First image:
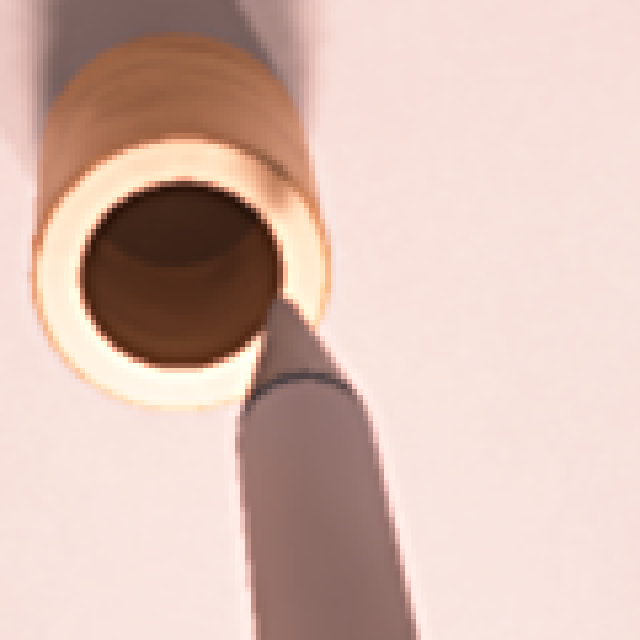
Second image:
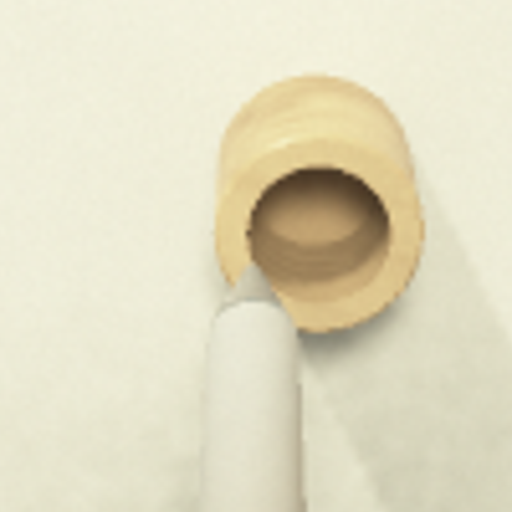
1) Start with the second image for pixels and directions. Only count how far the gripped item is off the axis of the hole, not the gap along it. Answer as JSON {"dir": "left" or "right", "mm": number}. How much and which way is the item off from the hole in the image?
{"dir": "left", "mm": 5.4}

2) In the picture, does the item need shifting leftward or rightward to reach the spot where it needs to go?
It needs shifting rightward.

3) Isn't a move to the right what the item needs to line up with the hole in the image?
Yes

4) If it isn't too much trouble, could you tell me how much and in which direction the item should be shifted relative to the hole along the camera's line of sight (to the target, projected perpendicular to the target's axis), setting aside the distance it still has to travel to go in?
0.6 mm toward the camera

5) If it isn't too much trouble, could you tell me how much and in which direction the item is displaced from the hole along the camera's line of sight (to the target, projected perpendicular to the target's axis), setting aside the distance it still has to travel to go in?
0.6 mm away from the camera

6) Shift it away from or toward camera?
Toward
